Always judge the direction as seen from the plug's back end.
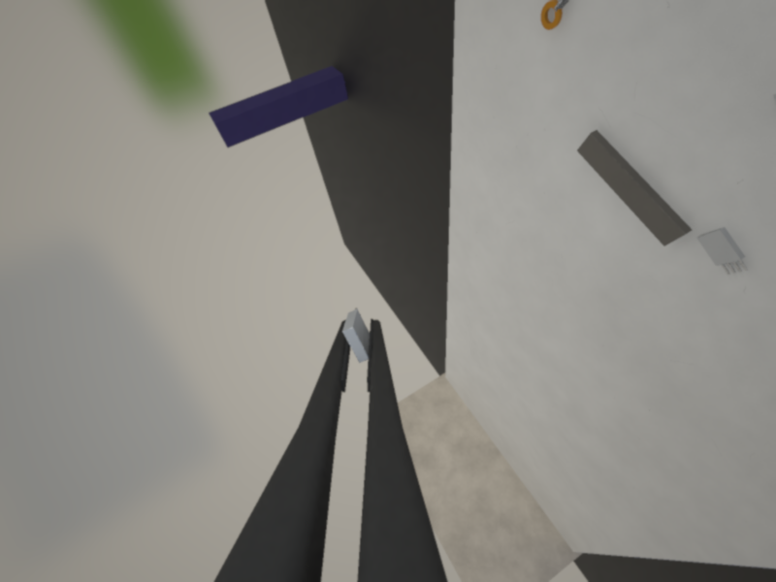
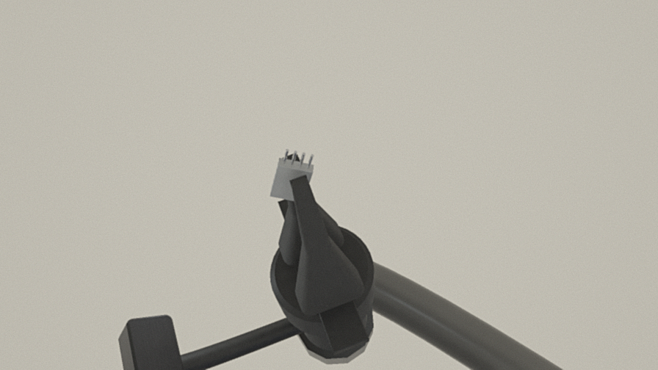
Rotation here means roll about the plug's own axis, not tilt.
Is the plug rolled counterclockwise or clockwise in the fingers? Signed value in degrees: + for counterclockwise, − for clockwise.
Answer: 25
